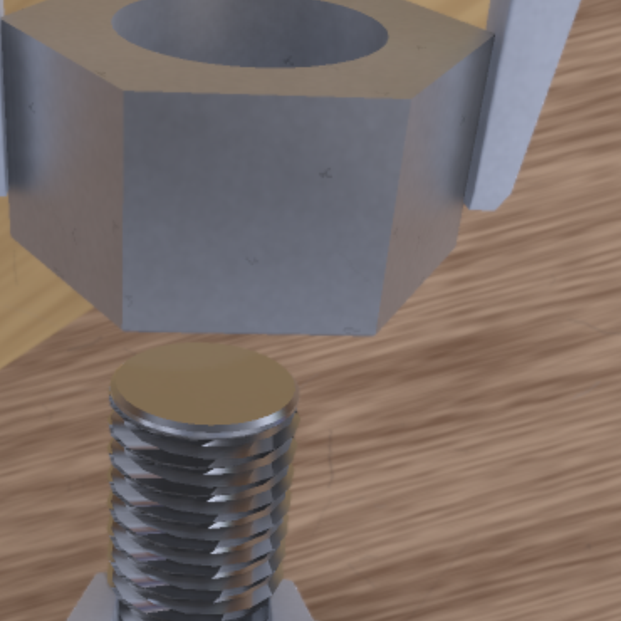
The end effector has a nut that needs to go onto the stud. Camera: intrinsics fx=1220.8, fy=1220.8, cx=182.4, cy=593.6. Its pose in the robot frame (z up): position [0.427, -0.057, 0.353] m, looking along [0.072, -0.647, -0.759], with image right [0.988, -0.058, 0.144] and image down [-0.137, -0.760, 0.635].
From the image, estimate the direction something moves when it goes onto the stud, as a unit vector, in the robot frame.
[-0.11, -0.99, 0.05]
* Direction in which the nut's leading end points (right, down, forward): [-0.04, 0.77, 0.63]
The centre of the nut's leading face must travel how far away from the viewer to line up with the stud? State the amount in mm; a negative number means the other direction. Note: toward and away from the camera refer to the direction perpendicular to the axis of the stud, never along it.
15
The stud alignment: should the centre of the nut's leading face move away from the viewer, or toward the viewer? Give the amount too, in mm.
Away, 15 mm
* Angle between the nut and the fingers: 4°
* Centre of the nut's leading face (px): [234, 244]
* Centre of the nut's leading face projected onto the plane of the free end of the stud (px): [221, 446]
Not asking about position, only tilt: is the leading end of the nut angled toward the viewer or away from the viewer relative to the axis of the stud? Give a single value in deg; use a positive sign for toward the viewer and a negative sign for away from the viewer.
-3
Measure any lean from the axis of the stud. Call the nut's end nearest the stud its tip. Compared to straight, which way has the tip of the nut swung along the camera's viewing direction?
Away from the camera
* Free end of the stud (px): [205, 381]
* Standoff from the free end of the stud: 23 mm
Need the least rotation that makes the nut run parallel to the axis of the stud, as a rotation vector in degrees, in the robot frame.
[-3, 0, 0]
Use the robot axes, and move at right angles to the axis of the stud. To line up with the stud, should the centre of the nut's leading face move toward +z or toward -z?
-z
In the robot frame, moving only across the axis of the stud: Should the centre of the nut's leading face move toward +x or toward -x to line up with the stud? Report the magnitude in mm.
+x, 1 mm
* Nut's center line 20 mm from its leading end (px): [249, 30]
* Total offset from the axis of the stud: 16 mm
